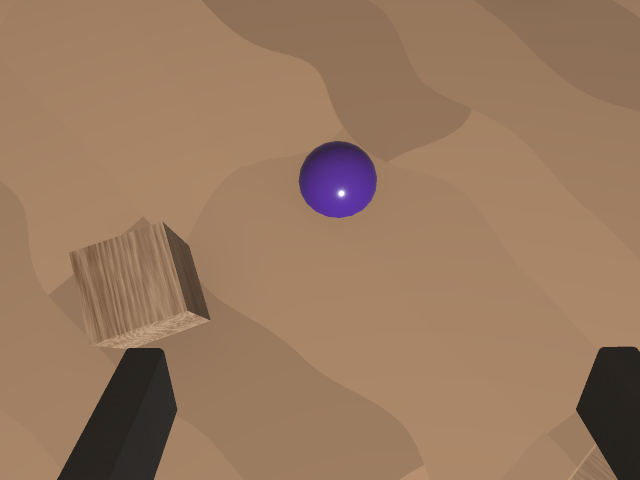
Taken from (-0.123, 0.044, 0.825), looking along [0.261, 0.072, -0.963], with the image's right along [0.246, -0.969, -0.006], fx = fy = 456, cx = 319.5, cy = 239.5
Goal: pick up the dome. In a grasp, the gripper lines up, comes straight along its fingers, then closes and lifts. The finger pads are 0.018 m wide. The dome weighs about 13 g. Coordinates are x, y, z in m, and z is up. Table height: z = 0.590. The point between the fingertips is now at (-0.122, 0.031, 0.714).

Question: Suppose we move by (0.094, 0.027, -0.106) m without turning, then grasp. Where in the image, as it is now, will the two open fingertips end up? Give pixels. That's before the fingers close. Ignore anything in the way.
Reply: (248, 176) and (435, 176)

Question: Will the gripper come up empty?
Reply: Yes.

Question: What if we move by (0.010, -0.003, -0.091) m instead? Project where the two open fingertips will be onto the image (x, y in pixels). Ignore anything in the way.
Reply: (252, 353) and (477, 352)

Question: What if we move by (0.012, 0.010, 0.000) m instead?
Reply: (149, 318) and (548, 316)

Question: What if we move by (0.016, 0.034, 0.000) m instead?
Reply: (63, 282) and (453, 280)

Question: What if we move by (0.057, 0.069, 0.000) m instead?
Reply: (5, 110) and (354, 108)

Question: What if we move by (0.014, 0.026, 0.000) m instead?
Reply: (89, 295) and (482, 293)

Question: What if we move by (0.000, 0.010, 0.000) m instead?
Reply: (130, 369) and (541, 368)
